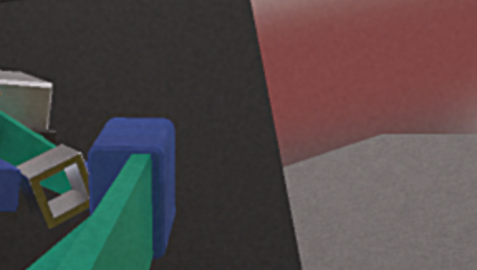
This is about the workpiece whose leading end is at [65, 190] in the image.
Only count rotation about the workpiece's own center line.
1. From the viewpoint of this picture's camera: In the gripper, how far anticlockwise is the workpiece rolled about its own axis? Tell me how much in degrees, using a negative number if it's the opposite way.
28.4
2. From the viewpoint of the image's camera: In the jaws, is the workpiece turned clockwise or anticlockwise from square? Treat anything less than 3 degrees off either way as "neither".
Anticlockwise
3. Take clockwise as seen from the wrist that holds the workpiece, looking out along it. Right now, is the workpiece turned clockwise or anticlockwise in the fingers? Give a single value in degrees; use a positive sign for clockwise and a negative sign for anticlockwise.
28.4
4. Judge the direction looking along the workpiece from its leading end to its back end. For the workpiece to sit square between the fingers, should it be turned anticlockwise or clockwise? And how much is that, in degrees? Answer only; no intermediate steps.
28.4 degrees clockwise
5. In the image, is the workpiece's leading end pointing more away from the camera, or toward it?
Toward
